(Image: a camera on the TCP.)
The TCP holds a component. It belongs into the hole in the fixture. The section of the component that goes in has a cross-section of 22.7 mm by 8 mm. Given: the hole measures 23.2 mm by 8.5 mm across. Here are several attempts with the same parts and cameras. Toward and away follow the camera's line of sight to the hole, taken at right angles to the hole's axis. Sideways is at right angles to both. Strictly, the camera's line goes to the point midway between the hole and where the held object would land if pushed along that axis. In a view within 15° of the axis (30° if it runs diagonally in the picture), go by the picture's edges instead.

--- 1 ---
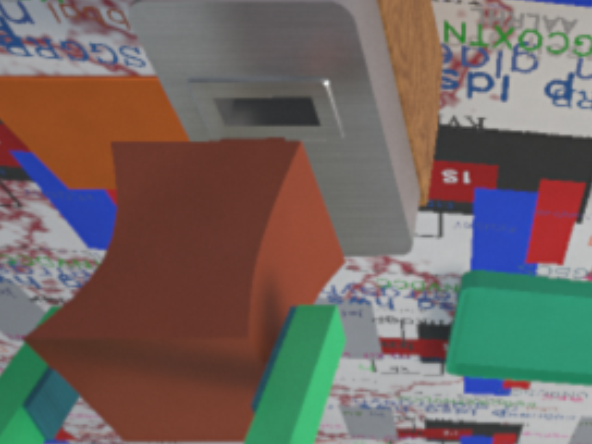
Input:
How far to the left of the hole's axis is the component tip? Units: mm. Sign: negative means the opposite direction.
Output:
0.0
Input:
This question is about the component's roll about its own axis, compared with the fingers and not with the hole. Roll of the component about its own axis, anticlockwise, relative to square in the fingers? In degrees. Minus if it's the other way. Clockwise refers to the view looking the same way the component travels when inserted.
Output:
0

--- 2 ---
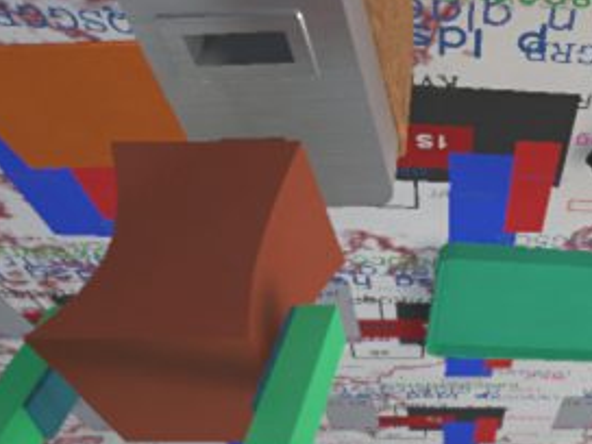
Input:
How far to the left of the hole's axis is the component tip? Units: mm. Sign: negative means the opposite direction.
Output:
-8.5
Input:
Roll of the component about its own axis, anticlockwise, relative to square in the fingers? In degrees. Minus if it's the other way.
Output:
0

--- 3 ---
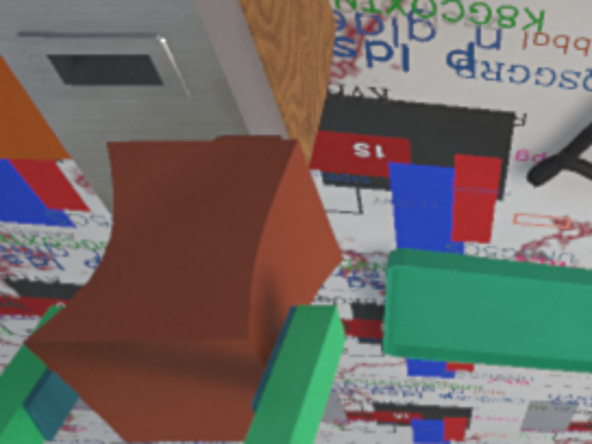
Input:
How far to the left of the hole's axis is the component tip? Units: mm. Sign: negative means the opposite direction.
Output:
-32.5
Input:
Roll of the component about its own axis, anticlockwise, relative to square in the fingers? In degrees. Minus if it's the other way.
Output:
0

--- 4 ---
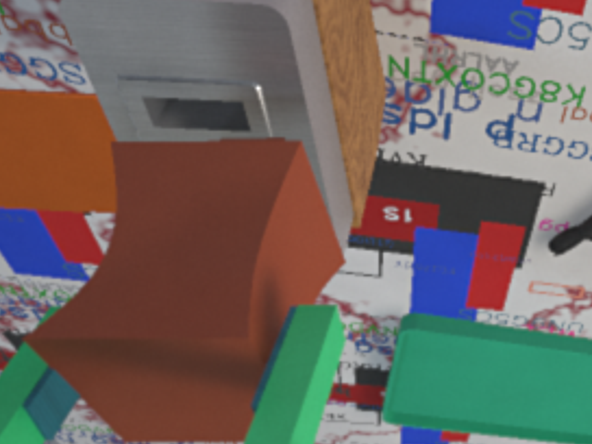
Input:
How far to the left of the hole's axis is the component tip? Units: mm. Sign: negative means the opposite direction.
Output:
-14.1
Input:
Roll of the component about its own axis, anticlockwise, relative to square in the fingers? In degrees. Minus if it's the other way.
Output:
0

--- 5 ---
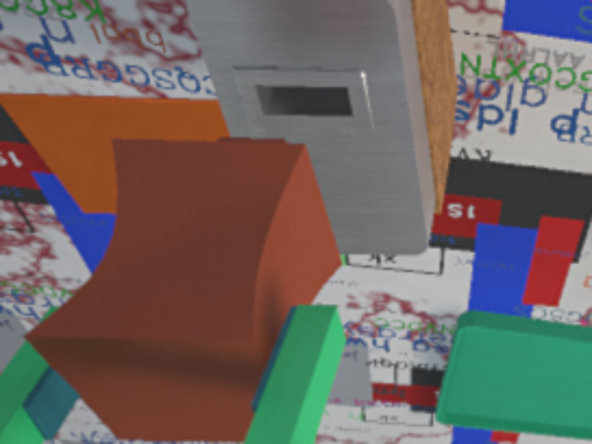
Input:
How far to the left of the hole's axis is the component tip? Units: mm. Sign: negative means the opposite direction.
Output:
6.4
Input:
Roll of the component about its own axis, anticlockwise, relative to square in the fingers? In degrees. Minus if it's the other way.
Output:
-2
